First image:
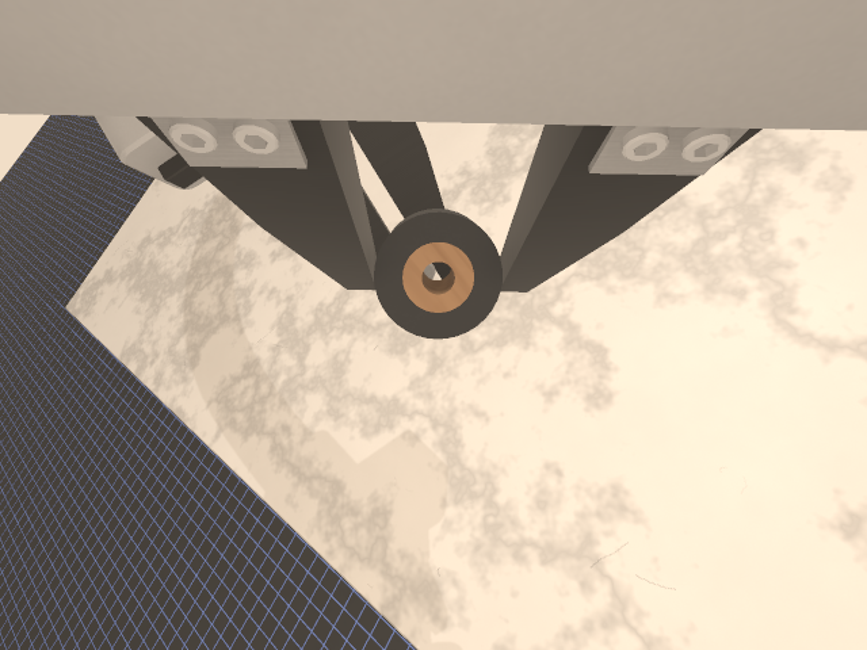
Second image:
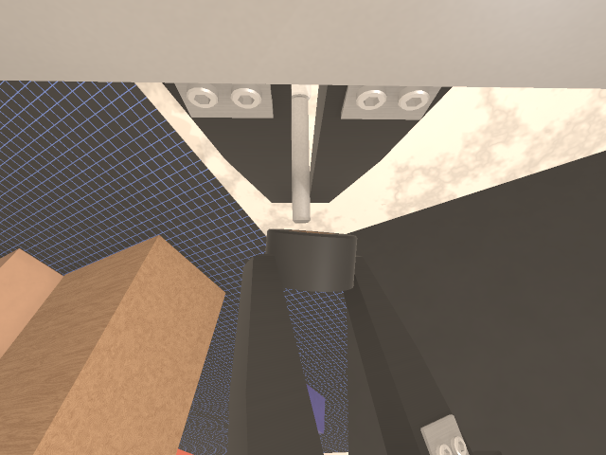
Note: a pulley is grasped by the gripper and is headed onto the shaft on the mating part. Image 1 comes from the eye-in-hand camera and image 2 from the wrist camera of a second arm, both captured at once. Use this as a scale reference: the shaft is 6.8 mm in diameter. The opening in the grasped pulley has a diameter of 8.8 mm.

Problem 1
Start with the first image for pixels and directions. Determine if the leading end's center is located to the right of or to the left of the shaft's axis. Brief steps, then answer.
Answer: Leading end at [436, 266], shaft at [424, 271]
Gap along the axis ≈ 3.6 mm
Pushed straight on, it lands at [436, 265]
Its miss has a component of 11.5 px to the right
Scale that way ≈ 3.21 px/mm
Offset = 11.5 / 3.21 = 3.6 mm
Answer: Right

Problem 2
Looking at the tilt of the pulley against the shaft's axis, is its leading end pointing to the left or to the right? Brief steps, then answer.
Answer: Leading end at [436, 266]
10 mm back along its center line: [437, 272]
If it were straight, that would be at [439, 268]
The difference has a component of 1.5 px to the left
At about 3.53 px/mm, that's 1.5 / 3.53 = 0.4 mm
Its back end leans asin(0.4 / 10) = 2° that way, so its leading end points to the right
Answer: Right

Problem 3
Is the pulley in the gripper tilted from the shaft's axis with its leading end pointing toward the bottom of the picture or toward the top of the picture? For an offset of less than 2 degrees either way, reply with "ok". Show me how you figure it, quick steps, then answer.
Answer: Leading end at [436, 266]
10 mm back along its center line: [437, 272]
If it were straight, that would be at [439, 268]
The difference has a component of 3.8 px toward the bottom of the picture
At about 3.55 px/mm, that's 3.8 / 3.55 = 1.1 mm
Its back end leans asin(1.1 / 10) = 6° that way, so its leading end points toward the top of the picture
Answer: Up
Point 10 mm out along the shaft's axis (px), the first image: [426, 274]
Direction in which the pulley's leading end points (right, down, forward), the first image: [-0.01, -0.29, 0.96]
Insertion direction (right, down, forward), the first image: [-0.05, -0.19, 0.98]
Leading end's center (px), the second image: [312, 232]
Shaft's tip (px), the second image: [301, 222]
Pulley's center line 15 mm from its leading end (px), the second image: [309, 271]
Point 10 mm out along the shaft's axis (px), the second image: [301, 249]
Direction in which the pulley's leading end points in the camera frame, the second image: [0.08, -1.00, -0.02]
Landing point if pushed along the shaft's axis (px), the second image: [312, 222]
